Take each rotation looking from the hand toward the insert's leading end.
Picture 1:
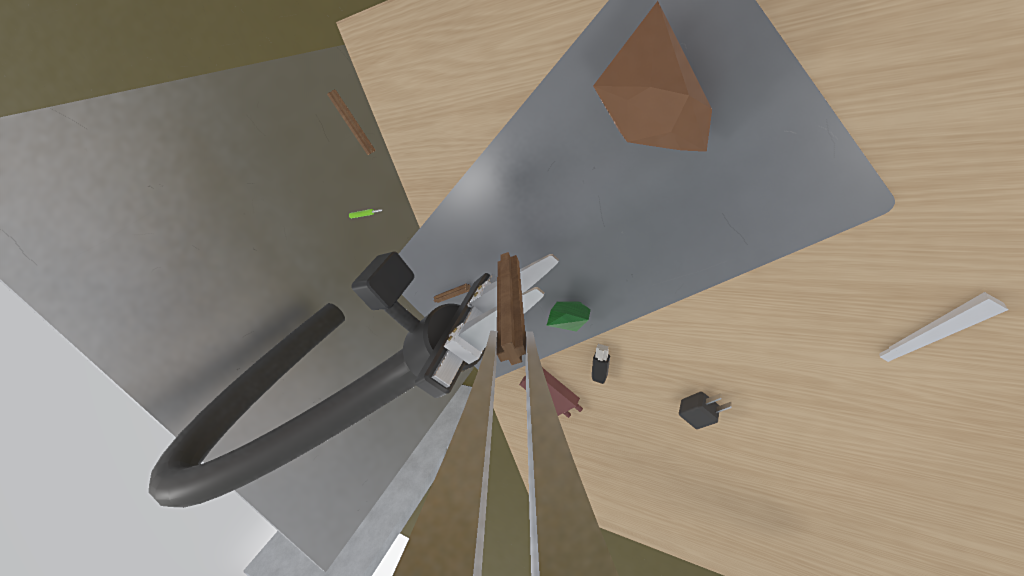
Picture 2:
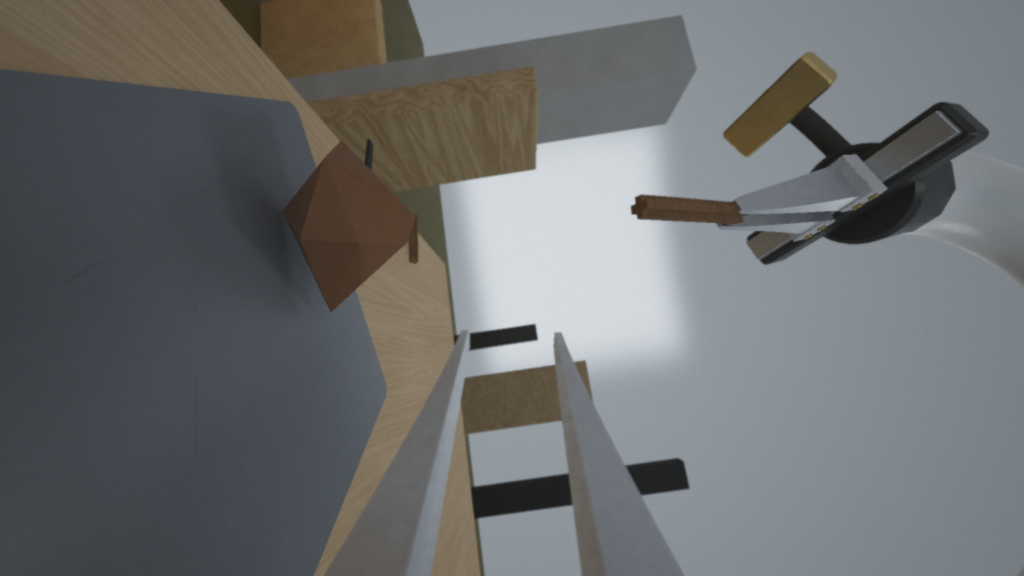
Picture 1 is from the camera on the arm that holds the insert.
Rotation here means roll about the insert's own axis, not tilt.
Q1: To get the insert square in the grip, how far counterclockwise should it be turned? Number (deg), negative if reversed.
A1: -23
